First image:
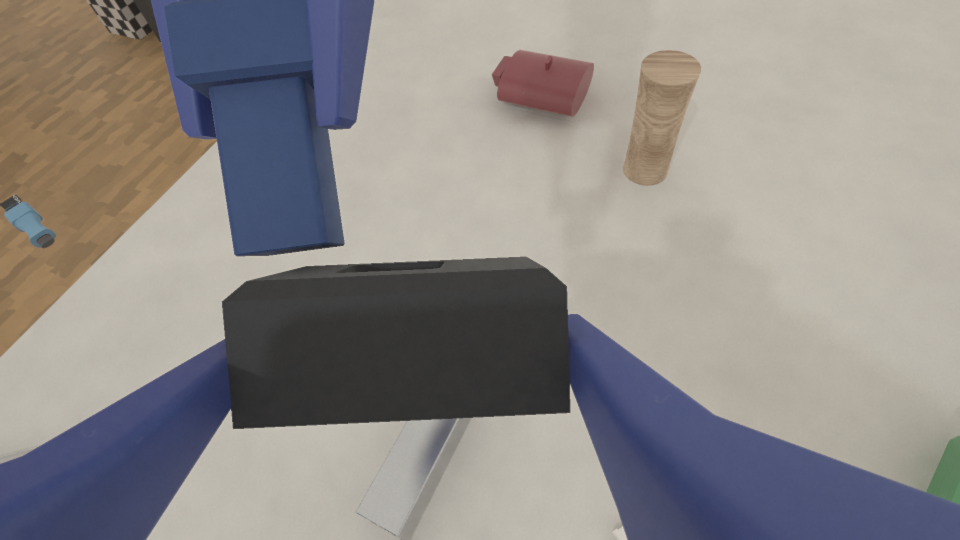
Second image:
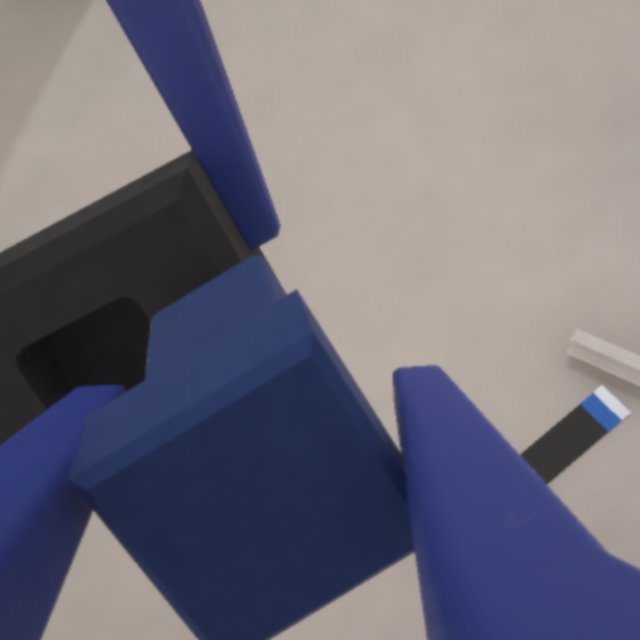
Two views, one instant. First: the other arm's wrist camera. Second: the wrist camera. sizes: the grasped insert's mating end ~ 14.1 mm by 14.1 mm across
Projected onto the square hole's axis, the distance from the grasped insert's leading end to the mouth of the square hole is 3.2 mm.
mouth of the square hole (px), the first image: [393, 266]
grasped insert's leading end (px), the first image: [294, 250]
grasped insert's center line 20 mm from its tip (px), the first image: [275, 127]
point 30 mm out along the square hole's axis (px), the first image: [382, 74]
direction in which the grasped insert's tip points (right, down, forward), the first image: [0.13, 0.99, 0.04]
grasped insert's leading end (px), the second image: [237, 336]
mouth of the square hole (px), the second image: [107, 380]
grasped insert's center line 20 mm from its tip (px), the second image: [250, 414]
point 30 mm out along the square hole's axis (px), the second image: [38, 525]
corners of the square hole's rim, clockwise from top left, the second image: [8, 355], [131, 290], [203, 405], [84, 465]
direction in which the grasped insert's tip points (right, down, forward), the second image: [-0.17, -0.28, 0.94]
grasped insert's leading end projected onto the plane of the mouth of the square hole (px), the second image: [239, 326]
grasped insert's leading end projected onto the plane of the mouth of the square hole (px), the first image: [295, 270]
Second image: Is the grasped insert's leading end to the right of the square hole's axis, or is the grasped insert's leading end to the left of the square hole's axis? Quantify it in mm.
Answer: right, 12.2 mm
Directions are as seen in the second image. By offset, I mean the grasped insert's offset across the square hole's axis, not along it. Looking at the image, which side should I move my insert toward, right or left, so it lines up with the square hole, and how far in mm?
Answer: Left, 12.2 mm
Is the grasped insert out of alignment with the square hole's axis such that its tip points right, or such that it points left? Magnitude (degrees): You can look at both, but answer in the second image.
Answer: left, 6°
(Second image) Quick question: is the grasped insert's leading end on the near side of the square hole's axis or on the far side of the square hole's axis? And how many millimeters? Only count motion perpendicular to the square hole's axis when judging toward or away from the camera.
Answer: near side, 10.9 mm
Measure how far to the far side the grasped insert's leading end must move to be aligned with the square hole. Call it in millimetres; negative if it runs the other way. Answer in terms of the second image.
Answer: 10.9
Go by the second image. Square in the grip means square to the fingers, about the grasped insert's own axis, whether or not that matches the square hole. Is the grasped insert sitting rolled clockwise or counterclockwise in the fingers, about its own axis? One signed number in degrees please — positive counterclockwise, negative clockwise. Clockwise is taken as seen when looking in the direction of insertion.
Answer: 26
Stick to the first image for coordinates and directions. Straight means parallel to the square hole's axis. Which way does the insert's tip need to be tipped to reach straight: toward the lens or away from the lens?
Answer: Away from the lens, by 4°.
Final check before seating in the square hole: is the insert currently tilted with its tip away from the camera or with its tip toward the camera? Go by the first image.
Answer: It is tilted with its tip 4° toward the camera.
